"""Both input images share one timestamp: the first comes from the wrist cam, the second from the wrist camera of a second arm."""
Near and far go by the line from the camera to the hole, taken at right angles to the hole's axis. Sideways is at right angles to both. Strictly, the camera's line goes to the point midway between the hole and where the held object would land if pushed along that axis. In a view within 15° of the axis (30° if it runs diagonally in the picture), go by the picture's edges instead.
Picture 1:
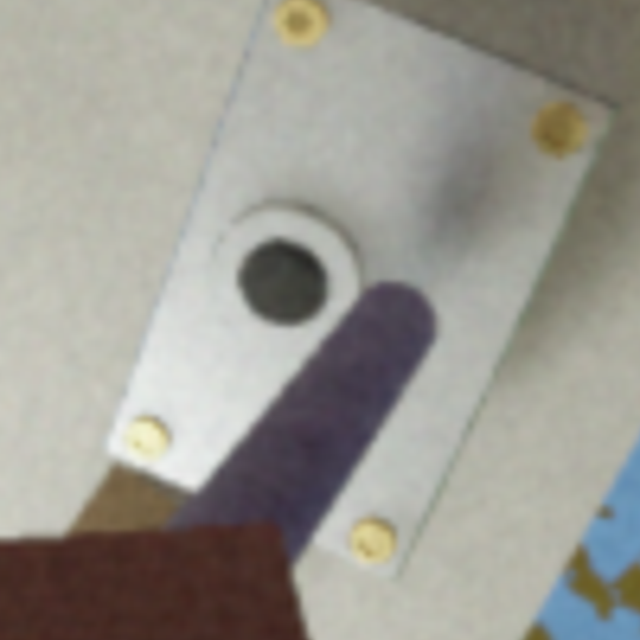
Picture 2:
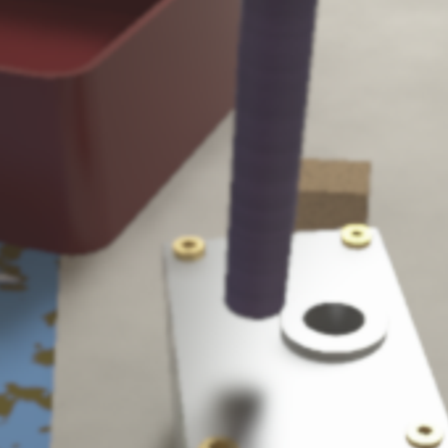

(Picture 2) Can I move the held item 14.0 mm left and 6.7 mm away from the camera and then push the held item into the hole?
No. That move goes the wrong way. Tilt the held item's back end 4 degrees left and 6 degrees away from the camera, pivoting on its tip. Move the held item 14.0 mm right and 6.7 mm away from the camera. Then slide it straight in.
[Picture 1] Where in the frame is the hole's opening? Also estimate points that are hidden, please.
(283,283)
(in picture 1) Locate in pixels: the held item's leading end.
(393,324)
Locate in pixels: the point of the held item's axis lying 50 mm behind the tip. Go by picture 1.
(291,466)
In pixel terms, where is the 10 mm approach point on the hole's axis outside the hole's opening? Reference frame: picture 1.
(264,313)
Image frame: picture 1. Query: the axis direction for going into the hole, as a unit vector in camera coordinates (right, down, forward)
[0.35, -0.38, 0.85]
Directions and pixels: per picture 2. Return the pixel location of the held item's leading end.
(255,300)
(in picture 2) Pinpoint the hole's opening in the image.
(334,318)
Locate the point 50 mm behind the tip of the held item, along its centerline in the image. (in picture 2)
(277,24)
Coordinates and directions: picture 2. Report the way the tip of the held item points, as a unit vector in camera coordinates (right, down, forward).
[-0.08, 0.68, 0.73]
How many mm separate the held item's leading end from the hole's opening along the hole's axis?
8.1 mm
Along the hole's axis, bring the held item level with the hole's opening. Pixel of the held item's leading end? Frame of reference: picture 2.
(255,339)
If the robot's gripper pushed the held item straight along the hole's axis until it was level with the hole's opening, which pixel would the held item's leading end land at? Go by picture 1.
(404,300)
